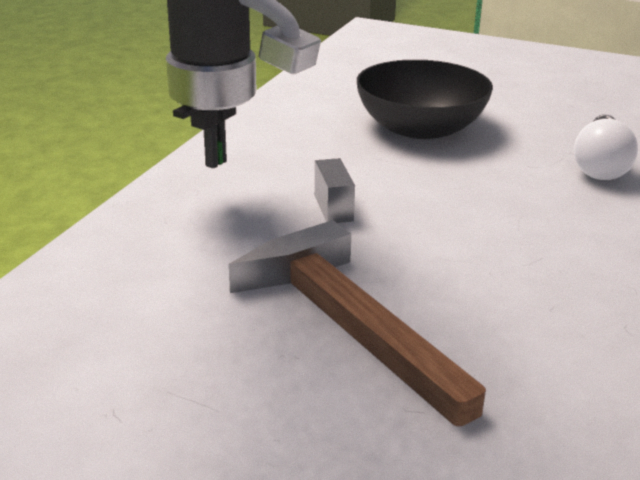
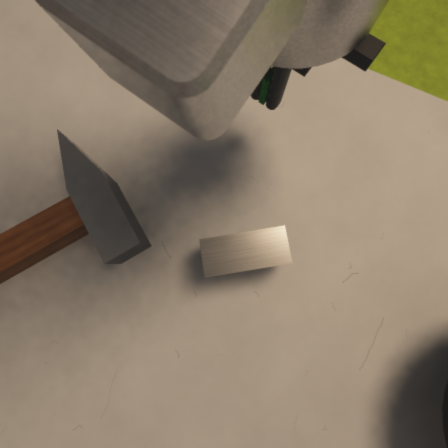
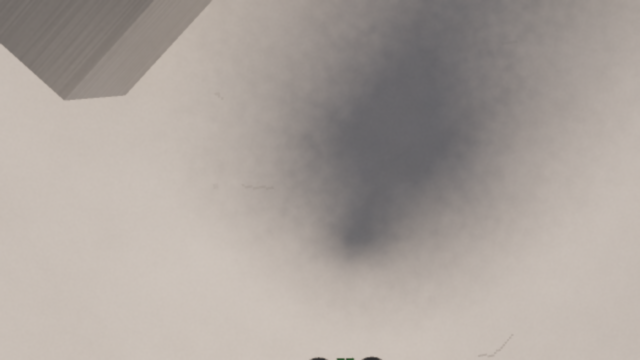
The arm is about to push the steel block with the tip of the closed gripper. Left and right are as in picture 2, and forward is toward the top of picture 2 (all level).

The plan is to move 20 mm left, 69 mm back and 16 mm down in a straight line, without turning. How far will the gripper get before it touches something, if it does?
All the way
